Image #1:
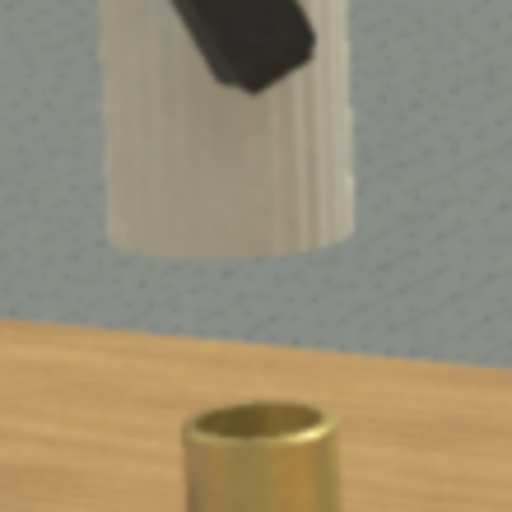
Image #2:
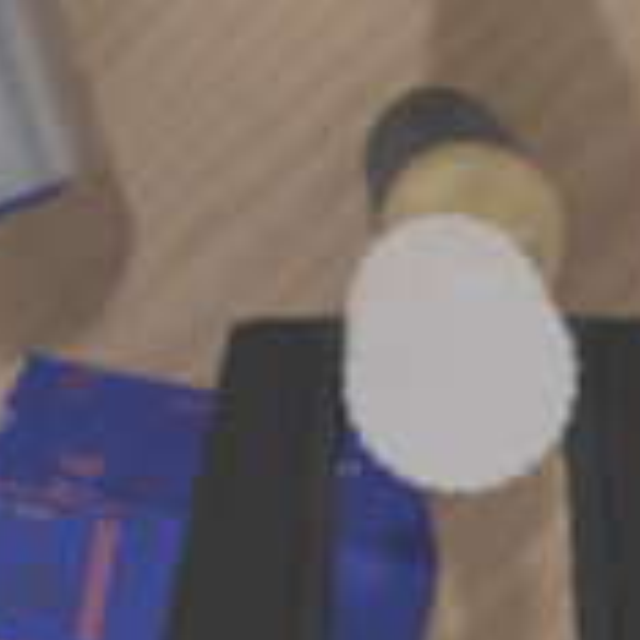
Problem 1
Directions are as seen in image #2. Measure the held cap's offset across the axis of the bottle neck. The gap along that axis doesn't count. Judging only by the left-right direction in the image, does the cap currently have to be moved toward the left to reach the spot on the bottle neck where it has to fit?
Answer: No
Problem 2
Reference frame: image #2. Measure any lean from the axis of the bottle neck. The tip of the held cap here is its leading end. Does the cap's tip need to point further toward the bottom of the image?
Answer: No
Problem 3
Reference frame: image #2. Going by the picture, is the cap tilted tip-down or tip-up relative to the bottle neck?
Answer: tip-down
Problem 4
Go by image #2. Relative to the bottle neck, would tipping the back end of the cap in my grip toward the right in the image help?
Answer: Yes
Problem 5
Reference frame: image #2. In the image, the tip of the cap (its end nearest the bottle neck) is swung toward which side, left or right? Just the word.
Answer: right
